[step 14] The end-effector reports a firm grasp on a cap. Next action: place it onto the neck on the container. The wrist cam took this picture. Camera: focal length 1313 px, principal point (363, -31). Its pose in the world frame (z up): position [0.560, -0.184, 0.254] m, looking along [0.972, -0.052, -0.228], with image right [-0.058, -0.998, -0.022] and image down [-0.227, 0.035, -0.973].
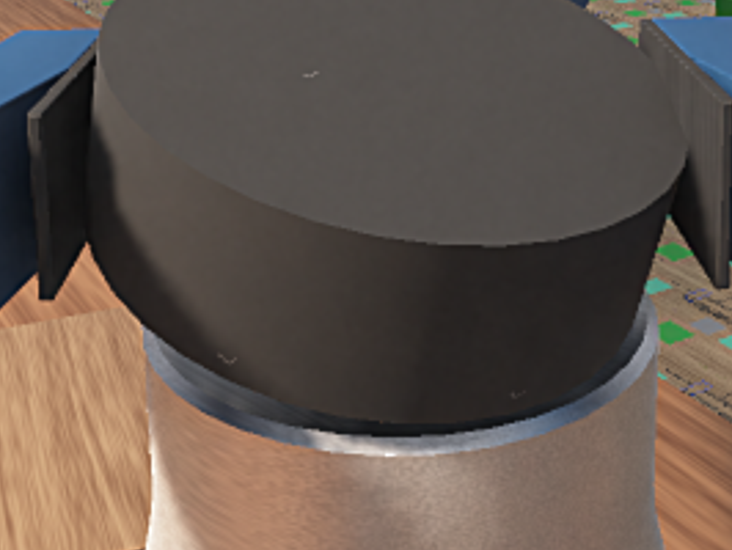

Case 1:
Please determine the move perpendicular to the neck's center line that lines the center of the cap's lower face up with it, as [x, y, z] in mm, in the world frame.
[0.0, -3.4, 0.0]
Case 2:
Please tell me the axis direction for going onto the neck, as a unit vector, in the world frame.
[0.00, 0.00, -1.00]
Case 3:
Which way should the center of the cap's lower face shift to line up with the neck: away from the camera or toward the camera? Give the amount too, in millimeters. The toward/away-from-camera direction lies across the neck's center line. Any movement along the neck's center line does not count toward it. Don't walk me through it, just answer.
Away, 0.2 mm
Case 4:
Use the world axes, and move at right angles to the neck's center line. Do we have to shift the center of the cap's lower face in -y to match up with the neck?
Yes
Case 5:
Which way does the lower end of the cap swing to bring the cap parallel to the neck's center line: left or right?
Right
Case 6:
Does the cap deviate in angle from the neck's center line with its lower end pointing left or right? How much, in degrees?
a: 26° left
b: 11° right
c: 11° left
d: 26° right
c
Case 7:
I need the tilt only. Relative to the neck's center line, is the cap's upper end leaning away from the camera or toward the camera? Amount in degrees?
Toward, 12°
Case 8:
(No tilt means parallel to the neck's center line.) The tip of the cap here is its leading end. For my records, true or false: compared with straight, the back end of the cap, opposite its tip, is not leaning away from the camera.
True
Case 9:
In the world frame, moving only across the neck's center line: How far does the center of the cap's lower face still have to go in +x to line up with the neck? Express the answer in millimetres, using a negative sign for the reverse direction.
0.0
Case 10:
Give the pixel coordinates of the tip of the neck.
(398, 297)
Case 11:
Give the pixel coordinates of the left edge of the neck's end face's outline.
(155, 301)
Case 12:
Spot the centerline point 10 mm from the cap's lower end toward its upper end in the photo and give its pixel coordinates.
(381, 138)
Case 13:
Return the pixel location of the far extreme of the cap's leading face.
(373, 83)
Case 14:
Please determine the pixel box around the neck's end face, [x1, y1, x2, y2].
[152, 199, 646, 436]
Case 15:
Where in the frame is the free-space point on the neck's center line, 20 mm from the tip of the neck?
(395, 116)
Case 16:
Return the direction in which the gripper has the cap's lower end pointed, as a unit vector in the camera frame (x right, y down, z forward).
[-0.16, 0.89, 0.42]
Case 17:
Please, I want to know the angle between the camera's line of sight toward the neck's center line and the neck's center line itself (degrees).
63°
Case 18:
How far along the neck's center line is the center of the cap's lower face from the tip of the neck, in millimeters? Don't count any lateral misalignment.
8.9 mm
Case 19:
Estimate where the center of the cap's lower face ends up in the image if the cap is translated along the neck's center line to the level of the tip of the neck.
(366, 298)
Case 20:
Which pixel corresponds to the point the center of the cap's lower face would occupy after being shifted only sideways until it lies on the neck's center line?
(397, 218)
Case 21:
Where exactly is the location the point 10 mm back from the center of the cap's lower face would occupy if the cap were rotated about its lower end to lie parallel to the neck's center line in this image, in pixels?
(362, 128)
